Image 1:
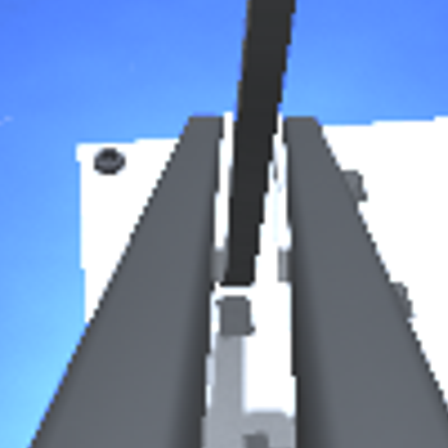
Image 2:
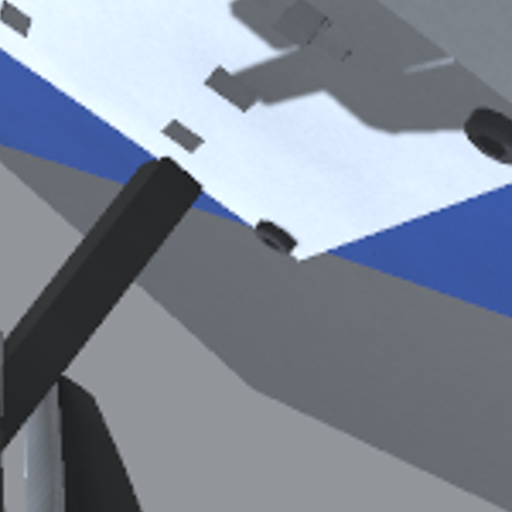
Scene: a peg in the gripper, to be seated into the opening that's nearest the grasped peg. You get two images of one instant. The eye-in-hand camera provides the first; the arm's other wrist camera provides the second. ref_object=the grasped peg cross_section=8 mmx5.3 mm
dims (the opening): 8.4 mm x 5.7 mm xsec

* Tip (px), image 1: (236, 269)
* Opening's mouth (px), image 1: (234, 315)
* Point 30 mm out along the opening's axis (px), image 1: (239, 184)
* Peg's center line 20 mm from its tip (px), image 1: (247, 180)
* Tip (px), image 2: (174, 173)
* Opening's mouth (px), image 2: (232, 89)
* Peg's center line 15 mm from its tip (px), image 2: (89, 283)
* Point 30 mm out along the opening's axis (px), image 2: (75, 317)
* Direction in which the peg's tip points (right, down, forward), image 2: [0.61, -0.79, 0.09]
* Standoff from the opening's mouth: 11 mm
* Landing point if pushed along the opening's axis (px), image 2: (232, 89)
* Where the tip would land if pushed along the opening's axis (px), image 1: (234, 315)
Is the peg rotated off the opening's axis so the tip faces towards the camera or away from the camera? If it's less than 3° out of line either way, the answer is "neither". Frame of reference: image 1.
neither
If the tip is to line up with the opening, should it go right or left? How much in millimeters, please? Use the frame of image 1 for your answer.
0 mm
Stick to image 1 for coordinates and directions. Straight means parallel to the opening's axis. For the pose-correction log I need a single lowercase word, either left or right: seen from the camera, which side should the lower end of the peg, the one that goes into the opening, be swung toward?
right
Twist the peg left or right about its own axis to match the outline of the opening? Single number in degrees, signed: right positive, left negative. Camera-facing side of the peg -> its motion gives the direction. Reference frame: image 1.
8.9
